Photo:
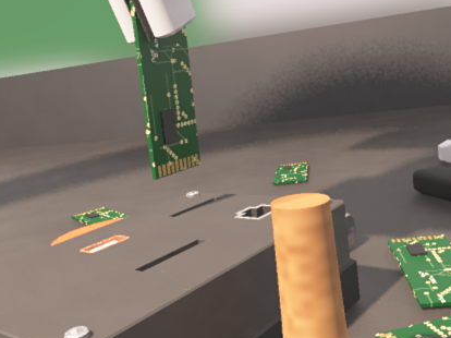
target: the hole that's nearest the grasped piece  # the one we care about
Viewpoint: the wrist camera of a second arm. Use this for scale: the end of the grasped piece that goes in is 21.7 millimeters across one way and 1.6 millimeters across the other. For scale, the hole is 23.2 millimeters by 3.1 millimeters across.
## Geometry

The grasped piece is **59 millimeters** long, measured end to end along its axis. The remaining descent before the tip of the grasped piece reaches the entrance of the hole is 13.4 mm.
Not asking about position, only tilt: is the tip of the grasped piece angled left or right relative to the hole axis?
Left

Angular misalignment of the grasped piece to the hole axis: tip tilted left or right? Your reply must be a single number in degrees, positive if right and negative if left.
-2

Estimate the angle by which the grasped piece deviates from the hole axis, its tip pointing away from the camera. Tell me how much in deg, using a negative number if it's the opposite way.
2

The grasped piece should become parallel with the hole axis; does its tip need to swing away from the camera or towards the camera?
Towards

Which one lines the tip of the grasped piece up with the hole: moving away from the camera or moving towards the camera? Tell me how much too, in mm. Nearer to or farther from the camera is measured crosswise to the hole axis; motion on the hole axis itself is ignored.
Away, 3.1 mm

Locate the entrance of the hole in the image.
[195, 206]

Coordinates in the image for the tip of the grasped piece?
[177, 171]

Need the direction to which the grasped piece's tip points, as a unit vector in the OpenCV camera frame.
[0.10, 0.97, 0.23]

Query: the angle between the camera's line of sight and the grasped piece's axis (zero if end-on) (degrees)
78°

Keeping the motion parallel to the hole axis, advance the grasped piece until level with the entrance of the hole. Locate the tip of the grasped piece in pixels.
[183, 210]
